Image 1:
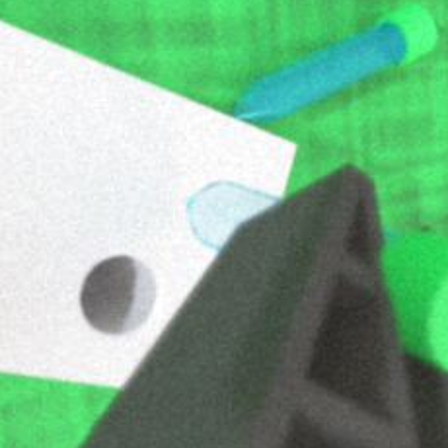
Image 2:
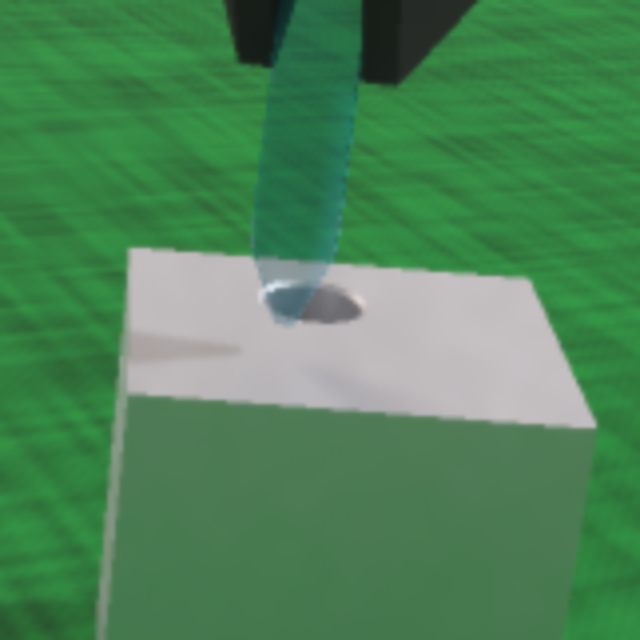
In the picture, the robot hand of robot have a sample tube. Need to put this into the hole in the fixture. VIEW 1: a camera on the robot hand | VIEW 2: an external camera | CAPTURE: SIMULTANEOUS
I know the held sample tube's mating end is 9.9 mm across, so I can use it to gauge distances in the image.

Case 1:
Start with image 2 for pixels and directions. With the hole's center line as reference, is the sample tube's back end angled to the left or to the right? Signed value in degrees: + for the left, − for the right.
0

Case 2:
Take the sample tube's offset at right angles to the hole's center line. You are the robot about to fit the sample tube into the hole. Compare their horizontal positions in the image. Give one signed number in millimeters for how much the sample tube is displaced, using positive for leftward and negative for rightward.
+3 mm

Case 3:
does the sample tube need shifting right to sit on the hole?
yes

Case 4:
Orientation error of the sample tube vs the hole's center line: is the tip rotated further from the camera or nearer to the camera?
nearer

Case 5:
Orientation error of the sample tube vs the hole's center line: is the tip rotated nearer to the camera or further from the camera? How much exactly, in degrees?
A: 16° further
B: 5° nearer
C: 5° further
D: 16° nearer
B

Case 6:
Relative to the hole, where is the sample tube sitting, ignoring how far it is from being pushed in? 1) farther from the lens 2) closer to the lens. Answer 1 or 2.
2

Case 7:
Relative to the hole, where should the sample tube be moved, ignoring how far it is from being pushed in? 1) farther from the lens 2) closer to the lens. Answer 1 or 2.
1
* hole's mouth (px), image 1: [122, 296]
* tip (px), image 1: [192, 203]
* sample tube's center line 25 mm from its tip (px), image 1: [283, 238]
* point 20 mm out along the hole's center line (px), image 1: [190, 324]
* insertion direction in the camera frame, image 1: [-0.67, -0.18, 0.72]
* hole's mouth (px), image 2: [312, 301]
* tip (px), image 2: [284, 322]
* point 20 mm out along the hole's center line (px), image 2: [331, 146]
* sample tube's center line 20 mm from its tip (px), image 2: [305, 153]
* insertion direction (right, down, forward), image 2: [-0.10, 0.94, 0.31]
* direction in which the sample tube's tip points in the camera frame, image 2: [-0.11, 0.97, 0.24]
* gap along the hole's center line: 4 mm
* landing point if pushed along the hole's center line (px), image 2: [280, 351]
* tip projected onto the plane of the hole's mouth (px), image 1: [180, 201]
